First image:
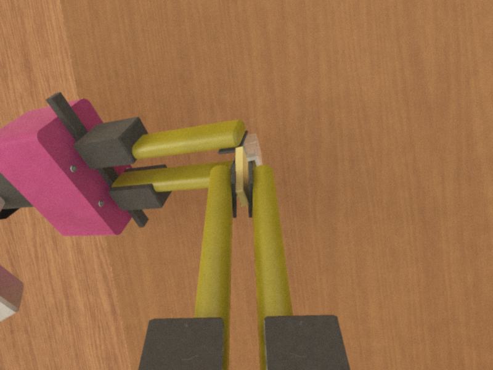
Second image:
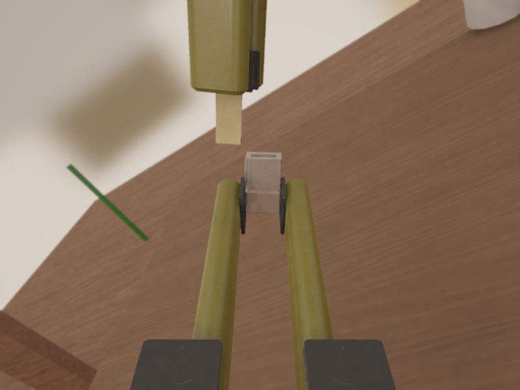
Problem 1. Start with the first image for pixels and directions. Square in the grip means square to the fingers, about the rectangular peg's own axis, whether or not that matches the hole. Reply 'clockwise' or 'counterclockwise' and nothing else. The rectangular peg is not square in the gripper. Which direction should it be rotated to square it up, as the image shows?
clockwise
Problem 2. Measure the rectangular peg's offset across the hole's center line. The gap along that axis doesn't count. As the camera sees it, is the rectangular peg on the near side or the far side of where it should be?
the near side
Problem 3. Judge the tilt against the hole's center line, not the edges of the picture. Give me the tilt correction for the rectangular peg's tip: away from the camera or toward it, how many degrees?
Away from the camera, 3°
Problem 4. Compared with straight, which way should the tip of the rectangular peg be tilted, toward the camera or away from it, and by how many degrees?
Away from the camera, 3°
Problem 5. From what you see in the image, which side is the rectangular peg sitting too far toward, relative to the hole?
The left
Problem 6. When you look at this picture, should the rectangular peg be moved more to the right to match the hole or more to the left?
right
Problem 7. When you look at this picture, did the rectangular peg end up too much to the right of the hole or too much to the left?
left
